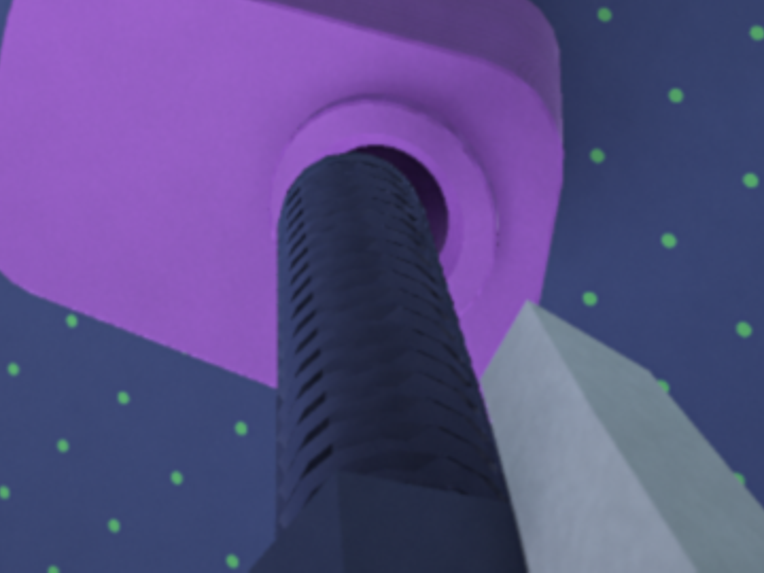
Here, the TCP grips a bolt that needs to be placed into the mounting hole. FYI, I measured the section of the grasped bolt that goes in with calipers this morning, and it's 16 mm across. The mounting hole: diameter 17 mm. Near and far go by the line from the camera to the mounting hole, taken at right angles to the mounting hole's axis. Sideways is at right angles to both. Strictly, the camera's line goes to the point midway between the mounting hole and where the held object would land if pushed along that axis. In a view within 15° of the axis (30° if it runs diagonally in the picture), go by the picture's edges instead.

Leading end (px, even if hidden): [350, 222]
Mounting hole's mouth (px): [378, 219]
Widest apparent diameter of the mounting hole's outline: 146 px
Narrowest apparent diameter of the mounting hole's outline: 128 px
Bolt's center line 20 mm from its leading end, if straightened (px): [304, 317]
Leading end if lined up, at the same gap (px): [350, 287]
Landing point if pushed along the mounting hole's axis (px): [378, 163]

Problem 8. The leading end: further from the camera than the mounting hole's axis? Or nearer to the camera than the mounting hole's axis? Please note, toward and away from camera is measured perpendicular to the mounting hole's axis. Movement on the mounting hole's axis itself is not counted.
Nearer

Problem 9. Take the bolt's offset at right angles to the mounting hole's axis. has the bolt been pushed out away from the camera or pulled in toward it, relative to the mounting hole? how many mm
pulled in toward the camera, 6 mm

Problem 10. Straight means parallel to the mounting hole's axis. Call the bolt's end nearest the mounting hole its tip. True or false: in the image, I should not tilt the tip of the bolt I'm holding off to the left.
True
